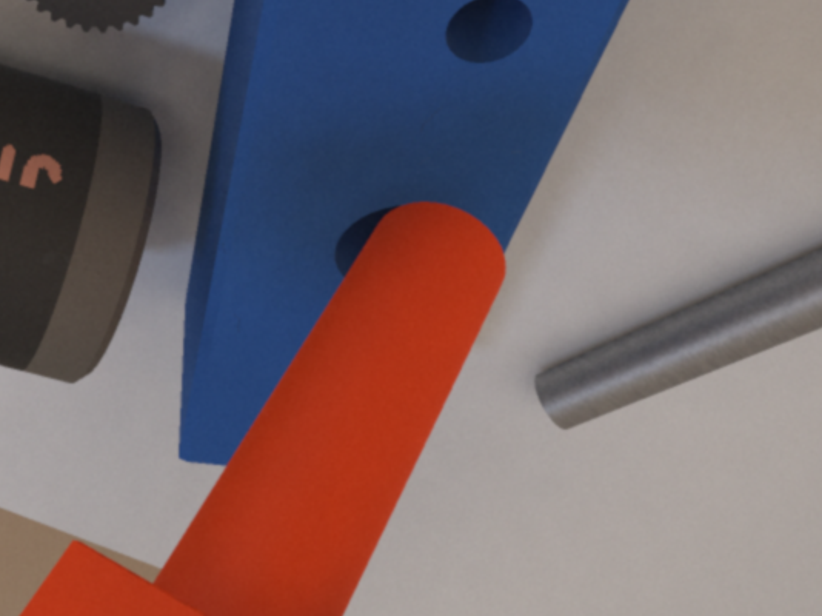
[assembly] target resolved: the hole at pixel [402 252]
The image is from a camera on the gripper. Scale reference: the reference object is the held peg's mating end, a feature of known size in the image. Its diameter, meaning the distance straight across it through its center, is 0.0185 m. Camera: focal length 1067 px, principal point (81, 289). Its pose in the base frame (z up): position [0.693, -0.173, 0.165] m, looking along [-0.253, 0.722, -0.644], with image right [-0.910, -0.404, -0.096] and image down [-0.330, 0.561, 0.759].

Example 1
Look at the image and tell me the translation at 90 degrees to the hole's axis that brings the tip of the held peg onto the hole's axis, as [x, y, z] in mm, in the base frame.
[-6.7, 14.3, 0.0]
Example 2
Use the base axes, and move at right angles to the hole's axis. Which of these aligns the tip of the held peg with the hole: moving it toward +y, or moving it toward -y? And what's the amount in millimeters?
14.3 mm +y
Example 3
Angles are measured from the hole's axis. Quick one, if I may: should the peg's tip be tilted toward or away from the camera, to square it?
Toward
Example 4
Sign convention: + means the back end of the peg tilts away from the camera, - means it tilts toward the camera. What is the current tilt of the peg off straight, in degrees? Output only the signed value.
-12
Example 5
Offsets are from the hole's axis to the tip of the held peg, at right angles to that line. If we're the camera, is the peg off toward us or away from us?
toward us
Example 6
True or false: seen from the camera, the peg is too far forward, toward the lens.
True
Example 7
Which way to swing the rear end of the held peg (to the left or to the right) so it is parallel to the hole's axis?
Right
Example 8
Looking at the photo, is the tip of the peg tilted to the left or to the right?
To the right.
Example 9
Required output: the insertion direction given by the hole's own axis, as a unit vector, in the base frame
[0.00, 0.00, -1.00]
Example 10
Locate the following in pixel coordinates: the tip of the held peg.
(437, 256)
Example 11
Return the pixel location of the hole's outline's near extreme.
(395, 206)
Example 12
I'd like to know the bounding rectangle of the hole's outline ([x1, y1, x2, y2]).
[334, 204, 472, 295]
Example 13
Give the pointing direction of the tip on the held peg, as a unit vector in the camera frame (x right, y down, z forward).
[0.53, -0.61, 0.59]
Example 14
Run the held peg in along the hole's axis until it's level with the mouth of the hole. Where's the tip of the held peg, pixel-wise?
(425, 180)
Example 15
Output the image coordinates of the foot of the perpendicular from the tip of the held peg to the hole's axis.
(412, 327)
